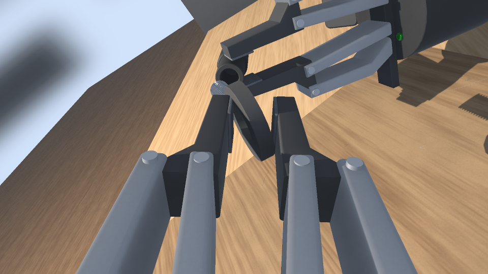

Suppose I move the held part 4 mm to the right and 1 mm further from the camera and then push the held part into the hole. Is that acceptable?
No. Tilt the held part's tail end 22 degrees to the left and 8 degrees further from the camera, pivoting on its tip. Then make that move, and slide it straight in.
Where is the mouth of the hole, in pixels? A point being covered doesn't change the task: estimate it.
(229, 77)
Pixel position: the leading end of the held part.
(218, 89)
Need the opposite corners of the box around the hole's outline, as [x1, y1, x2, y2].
[220, 68, 238, 86]
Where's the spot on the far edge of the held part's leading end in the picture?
(217, 97)
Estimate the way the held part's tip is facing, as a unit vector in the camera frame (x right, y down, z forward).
[-0.36, -0.44, 0.82]
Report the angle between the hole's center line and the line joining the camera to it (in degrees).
20
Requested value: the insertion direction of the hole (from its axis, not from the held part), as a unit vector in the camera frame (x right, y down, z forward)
[0.04, -0.49, 0.87]
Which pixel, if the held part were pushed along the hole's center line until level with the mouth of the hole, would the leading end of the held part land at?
(222, 75)
